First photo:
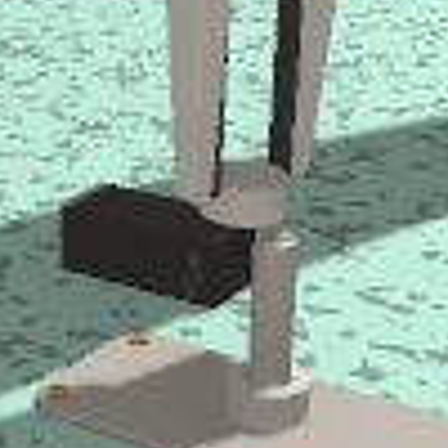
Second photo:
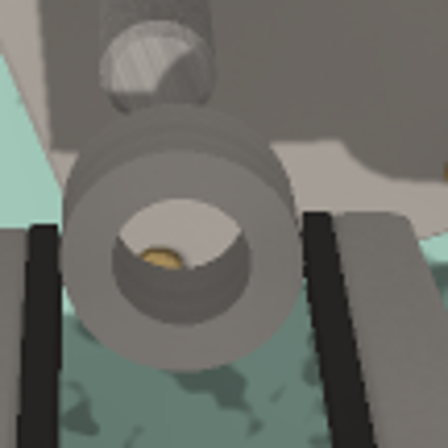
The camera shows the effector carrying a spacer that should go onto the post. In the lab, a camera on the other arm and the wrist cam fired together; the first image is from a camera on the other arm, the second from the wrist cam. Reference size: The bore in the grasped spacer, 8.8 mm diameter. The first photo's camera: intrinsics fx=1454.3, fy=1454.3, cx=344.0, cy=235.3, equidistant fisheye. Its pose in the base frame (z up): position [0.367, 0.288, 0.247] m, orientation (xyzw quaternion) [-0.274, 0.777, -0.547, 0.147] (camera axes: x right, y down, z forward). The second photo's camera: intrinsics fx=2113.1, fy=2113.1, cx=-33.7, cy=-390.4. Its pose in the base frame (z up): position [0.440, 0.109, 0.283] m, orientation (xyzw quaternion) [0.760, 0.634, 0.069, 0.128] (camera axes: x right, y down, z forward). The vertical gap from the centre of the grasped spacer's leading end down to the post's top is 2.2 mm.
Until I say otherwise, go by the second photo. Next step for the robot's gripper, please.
Swing the spacer's rear end 4° farther from the camera, pivoting on its leading end. Move the spacer 1 mm left and 8 mm closer to the camera. Then slide it straight on.
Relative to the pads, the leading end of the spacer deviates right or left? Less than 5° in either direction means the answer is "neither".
neither
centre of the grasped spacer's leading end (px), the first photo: (241, 210)
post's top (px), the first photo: (277, 235)
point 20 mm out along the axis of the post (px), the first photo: (283, 124)
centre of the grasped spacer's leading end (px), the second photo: (177, 208)
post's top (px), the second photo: (159, 78)
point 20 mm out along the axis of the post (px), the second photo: (169, 251)
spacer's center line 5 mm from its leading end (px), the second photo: (180, 247)
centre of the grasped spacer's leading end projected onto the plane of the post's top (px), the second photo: (176, 190)
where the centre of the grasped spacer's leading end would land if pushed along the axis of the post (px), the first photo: (240, 222)
